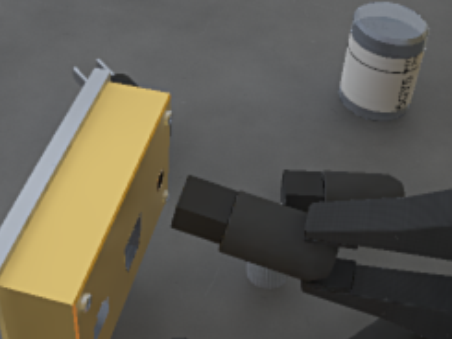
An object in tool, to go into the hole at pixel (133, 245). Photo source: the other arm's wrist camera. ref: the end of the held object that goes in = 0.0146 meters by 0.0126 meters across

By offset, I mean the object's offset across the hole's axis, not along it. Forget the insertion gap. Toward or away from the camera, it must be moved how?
Toward the camera

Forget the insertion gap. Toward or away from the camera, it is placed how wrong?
Too far away from the camera

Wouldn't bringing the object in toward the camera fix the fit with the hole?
Yes

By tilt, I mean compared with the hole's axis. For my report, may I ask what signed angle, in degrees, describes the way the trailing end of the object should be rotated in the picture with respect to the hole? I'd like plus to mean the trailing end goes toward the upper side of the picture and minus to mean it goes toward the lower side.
+6°

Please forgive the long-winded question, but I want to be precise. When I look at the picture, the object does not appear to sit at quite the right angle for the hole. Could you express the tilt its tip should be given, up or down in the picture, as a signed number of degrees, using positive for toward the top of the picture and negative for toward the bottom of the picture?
-6°

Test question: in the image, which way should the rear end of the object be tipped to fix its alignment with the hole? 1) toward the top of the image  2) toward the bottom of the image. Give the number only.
1

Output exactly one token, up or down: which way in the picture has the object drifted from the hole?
up

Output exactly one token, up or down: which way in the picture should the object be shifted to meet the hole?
down

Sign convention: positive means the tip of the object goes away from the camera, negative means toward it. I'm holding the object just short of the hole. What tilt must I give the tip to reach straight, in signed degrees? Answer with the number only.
7

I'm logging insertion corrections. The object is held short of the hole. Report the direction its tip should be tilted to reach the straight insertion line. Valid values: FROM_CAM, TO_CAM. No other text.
FROM_CAM
